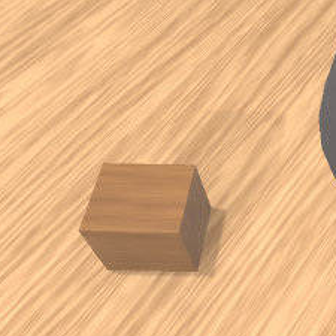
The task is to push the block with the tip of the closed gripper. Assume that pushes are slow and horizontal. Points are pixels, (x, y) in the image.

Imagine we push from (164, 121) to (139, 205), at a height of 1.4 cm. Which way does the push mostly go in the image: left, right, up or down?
down

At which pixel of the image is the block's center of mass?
(150, 218)

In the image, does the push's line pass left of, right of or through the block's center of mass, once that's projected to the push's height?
Left of it

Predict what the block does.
It slides, and turns counterclockwise by about 10° (seen from above).
